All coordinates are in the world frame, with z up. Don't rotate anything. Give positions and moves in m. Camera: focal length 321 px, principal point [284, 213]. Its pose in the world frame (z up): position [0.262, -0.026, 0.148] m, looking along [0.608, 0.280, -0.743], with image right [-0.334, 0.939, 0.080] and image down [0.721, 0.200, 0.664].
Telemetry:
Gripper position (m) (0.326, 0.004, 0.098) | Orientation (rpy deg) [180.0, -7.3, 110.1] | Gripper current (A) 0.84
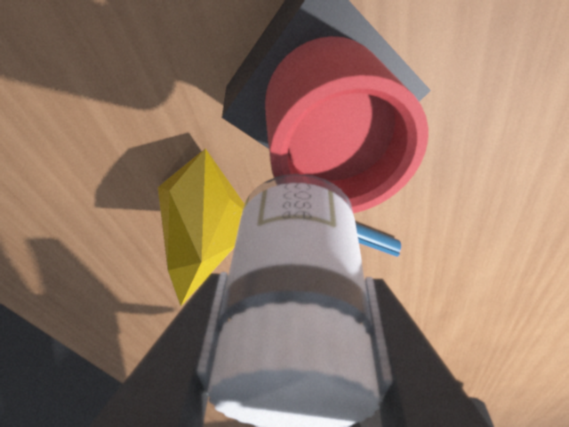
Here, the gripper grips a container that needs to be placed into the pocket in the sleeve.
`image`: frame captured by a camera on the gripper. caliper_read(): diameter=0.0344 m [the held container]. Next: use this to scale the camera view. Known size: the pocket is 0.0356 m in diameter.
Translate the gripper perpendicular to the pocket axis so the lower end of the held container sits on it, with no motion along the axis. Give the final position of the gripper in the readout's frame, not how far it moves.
(0.303, 0.012, 0.098)
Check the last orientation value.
[180.0, -7.3, 110.1]
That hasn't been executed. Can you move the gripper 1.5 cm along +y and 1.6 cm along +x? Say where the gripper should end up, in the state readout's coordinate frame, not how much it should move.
(0.342, 0.019, 0.098)
